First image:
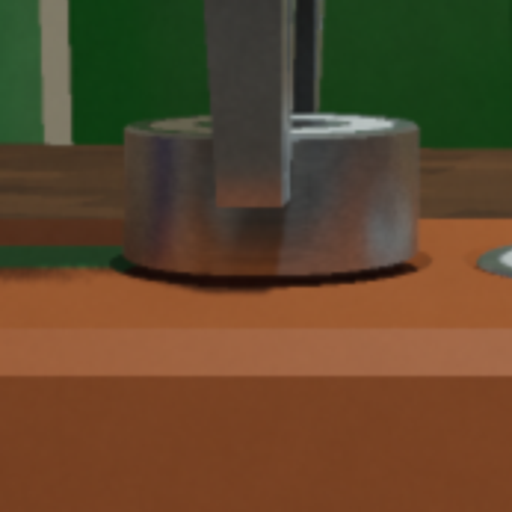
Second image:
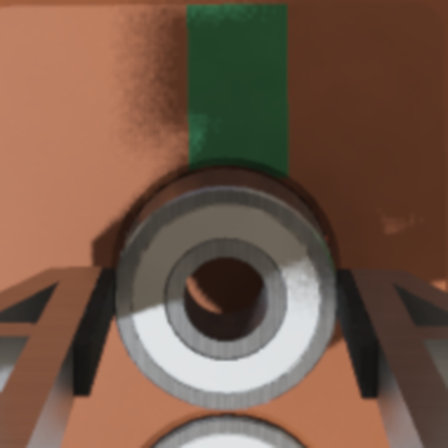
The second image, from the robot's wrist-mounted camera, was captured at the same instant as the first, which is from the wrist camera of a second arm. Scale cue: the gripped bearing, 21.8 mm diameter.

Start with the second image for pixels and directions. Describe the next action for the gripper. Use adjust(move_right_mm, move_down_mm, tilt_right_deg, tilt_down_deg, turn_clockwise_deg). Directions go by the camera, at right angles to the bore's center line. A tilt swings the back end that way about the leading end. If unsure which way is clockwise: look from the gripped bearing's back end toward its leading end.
adjust(0.0, 0.0, 0, 0, 0)
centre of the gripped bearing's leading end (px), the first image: (271, 251)
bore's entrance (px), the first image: (271, 259)
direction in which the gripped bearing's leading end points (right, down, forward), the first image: [0.00, 1.00, -0.06]
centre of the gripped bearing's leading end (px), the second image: (225, 273)
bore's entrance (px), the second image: (225, 272)
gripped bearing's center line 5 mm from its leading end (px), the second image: (225, 286)
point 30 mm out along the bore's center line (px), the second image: (225, 368)
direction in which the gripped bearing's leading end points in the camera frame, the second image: [0.01, -0.03, 1.00]
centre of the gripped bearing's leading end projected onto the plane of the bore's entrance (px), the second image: (225, 272)
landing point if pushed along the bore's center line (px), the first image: (271, 259)
